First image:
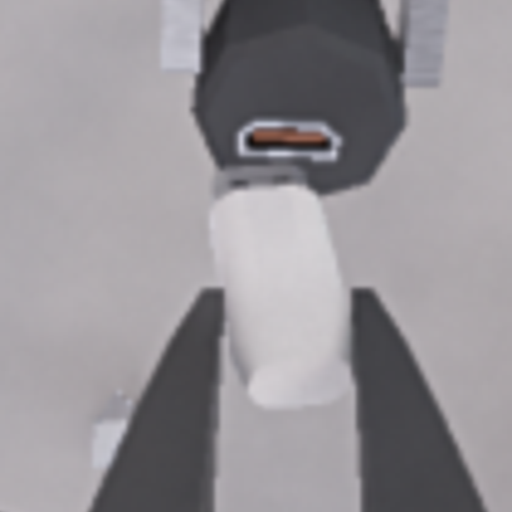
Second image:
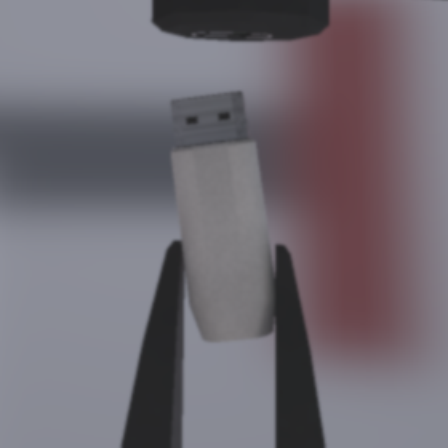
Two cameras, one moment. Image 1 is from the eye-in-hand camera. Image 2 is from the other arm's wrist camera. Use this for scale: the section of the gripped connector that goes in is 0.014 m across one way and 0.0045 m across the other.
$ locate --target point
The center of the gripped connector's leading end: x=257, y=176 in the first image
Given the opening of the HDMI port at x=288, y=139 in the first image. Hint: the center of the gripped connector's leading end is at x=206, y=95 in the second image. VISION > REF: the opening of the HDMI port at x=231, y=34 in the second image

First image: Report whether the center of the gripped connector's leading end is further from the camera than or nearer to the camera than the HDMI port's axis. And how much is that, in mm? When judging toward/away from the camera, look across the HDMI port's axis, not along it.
Nearer, 1.3 mm

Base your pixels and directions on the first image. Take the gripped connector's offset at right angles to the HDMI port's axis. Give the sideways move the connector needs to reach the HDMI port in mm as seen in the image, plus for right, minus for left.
+4.7 mm

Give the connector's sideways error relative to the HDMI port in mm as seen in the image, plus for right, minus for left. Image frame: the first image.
-4.7 mm

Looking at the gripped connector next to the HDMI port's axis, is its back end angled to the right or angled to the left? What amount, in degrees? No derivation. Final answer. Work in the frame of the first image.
Right, 9°
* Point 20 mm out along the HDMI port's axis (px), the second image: x=230, y=138
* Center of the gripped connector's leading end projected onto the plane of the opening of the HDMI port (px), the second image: x=207, y=33
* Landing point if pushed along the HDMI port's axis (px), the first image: x=259, y=132

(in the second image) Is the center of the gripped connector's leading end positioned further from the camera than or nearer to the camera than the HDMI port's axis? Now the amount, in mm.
Nearer, 1.0 mm
